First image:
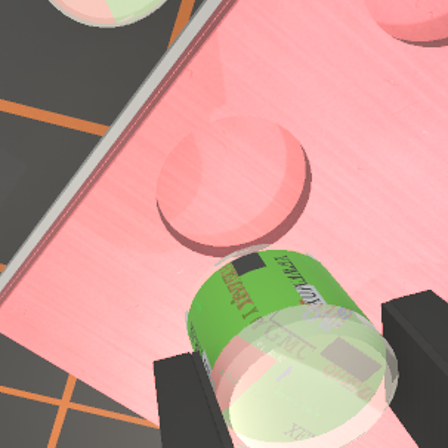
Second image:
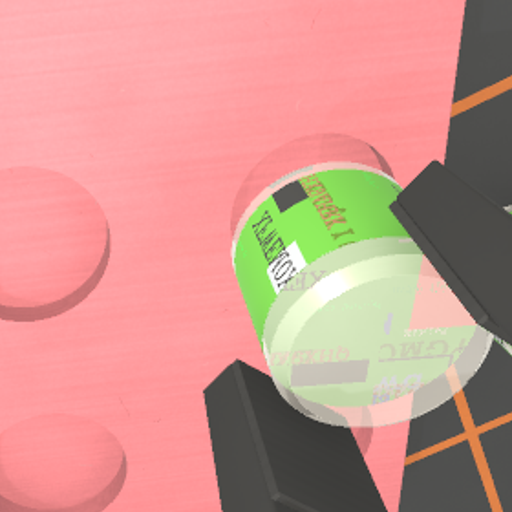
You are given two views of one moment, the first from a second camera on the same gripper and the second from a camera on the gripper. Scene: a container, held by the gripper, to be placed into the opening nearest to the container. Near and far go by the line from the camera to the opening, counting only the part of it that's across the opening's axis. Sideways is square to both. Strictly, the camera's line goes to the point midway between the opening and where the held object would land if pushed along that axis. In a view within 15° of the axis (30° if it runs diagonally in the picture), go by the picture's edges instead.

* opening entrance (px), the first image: (232, 191)
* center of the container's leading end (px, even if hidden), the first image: (255, 305)
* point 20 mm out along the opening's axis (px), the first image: (244, 227)
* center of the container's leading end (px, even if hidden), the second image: (319, 237)
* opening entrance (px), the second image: (314, 214)
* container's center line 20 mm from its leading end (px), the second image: (356, 304)
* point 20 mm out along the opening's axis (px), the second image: (351, 255)
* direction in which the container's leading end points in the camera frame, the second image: [-0.02, -0.52, 0.85]
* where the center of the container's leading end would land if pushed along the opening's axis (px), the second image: (267, 178)
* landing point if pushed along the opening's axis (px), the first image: (237, 242)
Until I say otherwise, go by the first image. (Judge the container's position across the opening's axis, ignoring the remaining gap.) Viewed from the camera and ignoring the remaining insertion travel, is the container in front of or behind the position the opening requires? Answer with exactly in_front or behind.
behind
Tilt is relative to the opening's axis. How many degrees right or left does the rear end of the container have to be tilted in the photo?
7.2° left.
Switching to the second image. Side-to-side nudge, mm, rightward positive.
2.2 mm
